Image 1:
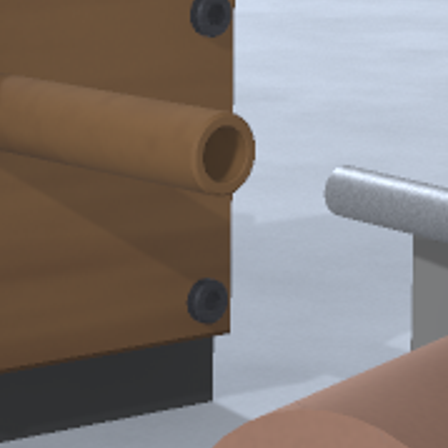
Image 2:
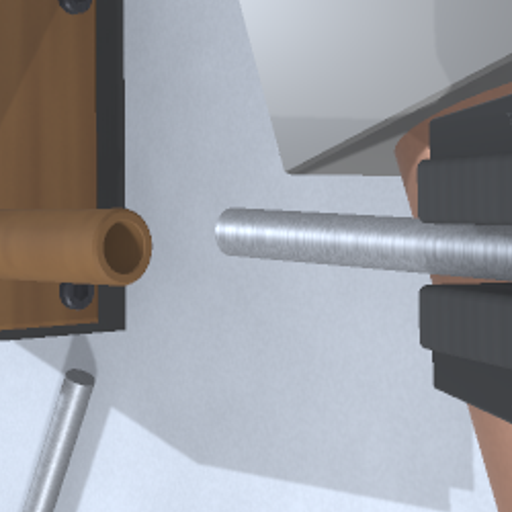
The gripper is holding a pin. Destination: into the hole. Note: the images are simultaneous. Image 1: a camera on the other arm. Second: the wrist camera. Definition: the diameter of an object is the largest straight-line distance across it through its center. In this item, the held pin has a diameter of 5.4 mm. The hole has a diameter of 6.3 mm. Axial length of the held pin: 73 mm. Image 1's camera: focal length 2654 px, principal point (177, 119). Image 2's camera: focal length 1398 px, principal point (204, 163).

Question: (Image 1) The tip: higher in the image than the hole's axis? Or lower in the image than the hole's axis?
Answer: Lower

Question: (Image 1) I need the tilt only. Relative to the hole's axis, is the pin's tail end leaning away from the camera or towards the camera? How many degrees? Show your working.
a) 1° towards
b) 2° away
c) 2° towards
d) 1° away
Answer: Tip at (344, 190)
10 mm back along its center line: (407, 205)
If it were straight, that would be at (411, 203)
The difference has a component of 2.7 px towards the camera
At about 6.86 px/mm, that's 2.7 / 6.86 = 0.4 mm
Its tail end leans asin(0.4 / 10) = 2° that way, so its tip points away from the camera
Final answer: c

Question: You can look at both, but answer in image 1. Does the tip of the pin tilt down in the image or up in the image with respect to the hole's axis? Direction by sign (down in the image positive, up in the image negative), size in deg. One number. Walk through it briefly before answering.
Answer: Tip at (344, 190)
10 mm back along its center line: (407, 205)
If it were straight, that would be at (411, 203)
The difference has a component of 2.6 px down in the image
At about 9.77 px/mm, that's 2.6 / 9.77 = 0.3 mm
Its tail end leans asin(0.3 / 10) = 2° that way, so its tip points up in the image
Final answer: -2

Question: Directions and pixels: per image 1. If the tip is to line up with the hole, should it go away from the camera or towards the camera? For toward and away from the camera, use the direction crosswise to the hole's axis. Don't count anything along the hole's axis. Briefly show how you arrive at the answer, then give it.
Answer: Image 1: tip at (344, 190), hole at (225, 154)
Image 2: tip at (232, 231), hole at (124, 247)
Let g be the gap along the axis, d the offset away from image 1's camera, and s the offset downward in image 1
s ≈ 1.4 mm
In image 1 it looks 12.9 mm out along the axis: 0.66 g + 0.75 d = 12.9
In image 2 it looks -2.0 mm across the axis (down is positive): -0.98 d + 0.19 s = -2.0
Solving: g = 16.9 mm, d = 2.3 mm
Final answer: Towards
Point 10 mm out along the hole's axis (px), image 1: (287, 166)
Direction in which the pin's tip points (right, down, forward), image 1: [-0.60, -0.14, 0.79]
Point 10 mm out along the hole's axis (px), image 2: (179, 248)
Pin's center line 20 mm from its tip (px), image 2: (369, 241)
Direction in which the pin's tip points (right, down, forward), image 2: [-0.69, -0.02, 0.73]
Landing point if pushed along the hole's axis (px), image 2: (136, 230)
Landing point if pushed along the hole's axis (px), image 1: (239, 170)
